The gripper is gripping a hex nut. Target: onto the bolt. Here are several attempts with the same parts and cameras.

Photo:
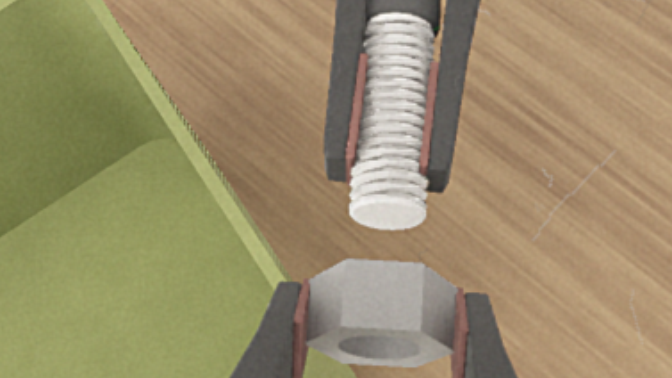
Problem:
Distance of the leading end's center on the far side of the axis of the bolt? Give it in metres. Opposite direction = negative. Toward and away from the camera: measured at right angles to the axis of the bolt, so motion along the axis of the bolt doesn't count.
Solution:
0.000

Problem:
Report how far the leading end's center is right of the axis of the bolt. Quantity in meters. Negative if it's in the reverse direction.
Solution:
0.000

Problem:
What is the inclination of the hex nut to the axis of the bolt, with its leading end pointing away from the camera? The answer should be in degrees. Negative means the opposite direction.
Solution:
0

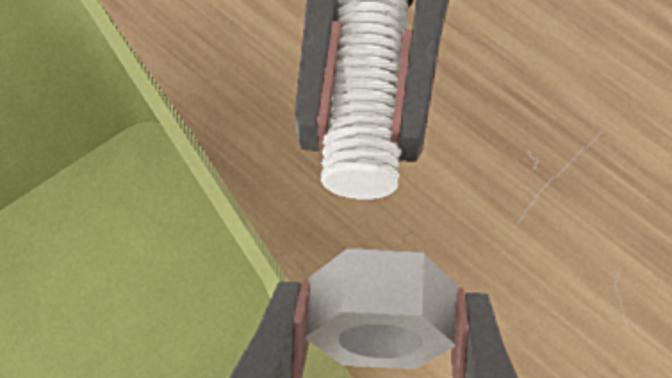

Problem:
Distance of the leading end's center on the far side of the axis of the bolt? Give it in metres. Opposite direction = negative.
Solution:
0.003

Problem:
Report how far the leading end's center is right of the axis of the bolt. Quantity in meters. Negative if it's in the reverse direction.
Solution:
0.004

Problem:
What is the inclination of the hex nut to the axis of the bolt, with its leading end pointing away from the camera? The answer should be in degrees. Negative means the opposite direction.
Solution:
7

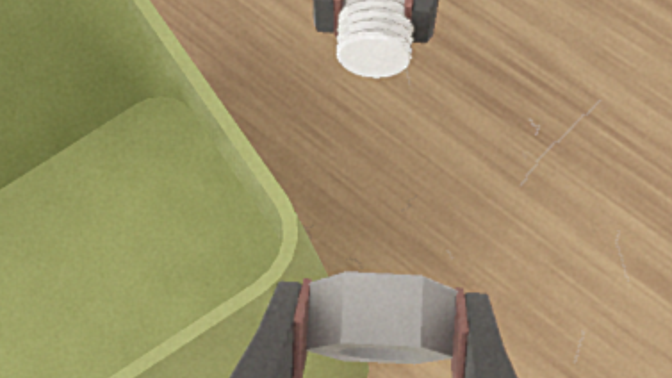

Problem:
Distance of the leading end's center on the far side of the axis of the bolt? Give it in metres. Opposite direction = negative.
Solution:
0.003

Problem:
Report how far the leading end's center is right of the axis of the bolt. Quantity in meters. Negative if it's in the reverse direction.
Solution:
0.003

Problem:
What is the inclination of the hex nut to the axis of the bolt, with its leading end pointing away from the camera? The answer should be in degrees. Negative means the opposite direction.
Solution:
-12

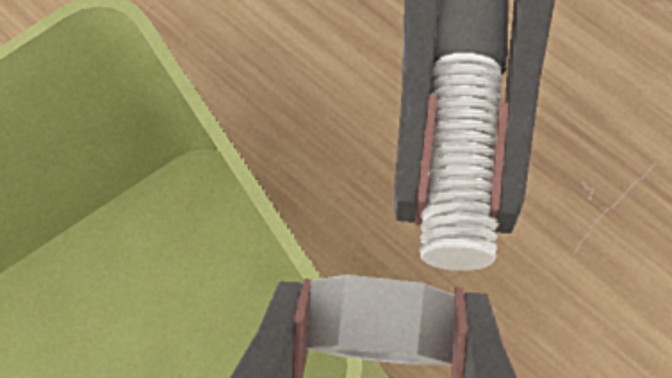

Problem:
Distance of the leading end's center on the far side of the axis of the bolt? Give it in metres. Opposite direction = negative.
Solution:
-0.003

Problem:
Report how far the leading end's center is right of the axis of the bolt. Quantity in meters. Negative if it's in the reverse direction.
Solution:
-0.009

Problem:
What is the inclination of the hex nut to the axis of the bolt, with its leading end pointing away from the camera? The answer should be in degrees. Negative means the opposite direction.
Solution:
-10

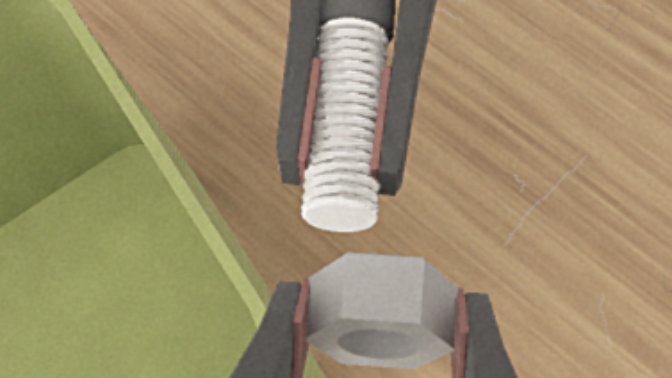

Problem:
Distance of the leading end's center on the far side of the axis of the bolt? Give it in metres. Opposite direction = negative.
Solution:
-0.002

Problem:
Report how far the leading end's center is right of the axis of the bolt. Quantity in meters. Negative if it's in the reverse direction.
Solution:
0.006

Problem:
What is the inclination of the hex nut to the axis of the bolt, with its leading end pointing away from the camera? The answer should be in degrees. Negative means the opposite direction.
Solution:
4

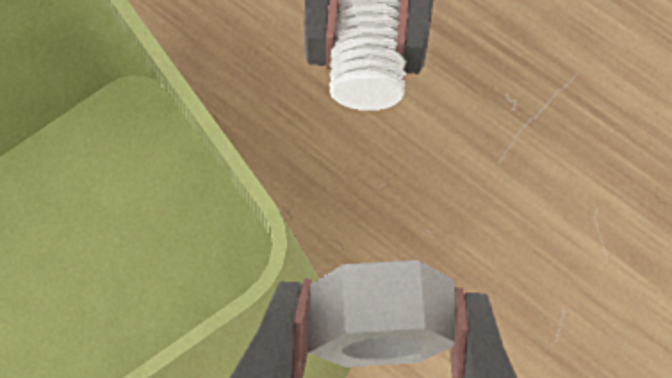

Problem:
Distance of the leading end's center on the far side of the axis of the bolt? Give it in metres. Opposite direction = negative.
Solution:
0.000

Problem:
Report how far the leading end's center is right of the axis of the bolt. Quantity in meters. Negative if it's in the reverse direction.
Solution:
0.002

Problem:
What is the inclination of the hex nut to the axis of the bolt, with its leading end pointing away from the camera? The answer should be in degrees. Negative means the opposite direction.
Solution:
-1

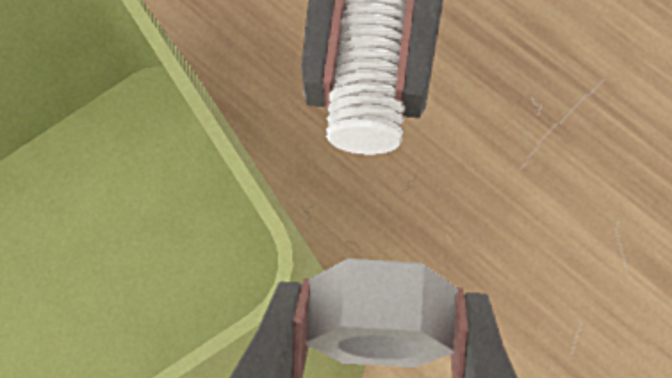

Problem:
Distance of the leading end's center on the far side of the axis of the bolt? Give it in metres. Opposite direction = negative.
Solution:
-0.001

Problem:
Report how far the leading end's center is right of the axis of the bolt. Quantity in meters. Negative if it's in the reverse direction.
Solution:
0.004

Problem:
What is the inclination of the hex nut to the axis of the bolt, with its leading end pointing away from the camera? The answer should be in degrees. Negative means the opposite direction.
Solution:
3
